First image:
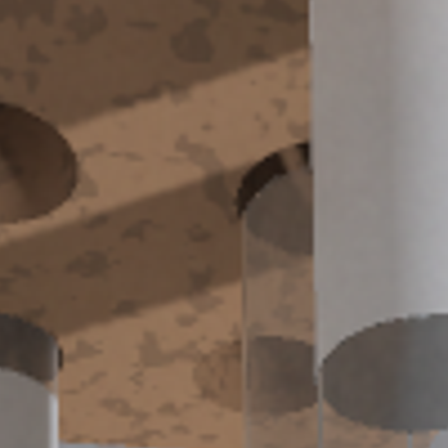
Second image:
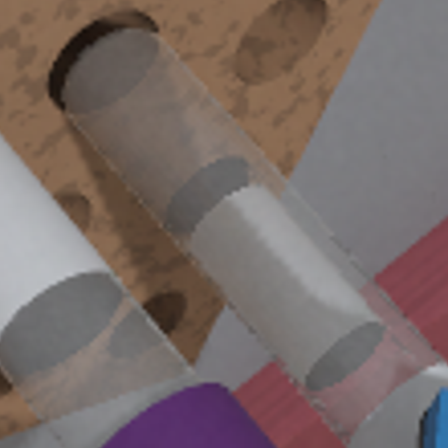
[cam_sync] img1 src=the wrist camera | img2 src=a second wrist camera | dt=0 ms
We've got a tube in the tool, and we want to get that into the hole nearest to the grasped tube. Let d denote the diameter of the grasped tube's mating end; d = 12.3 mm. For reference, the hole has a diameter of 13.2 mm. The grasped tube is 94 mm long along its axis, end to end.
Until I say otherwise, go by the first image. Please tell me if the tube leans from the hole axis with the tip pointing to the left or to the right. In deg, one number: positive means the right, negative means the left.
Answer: 0
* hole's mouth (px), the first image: (324, 200)
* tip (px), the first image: (323, 215)
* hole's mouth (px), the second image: (104, 63)
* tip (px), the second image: (111, 72)
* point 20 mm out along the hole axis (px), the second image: (224, 203)
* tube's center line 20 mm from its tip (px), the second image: (231, 212)
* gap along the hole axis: 1.2 mm
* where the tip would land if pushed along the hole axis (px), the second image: (104, 64)
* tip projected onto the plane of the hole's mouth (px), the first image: (323, 200)
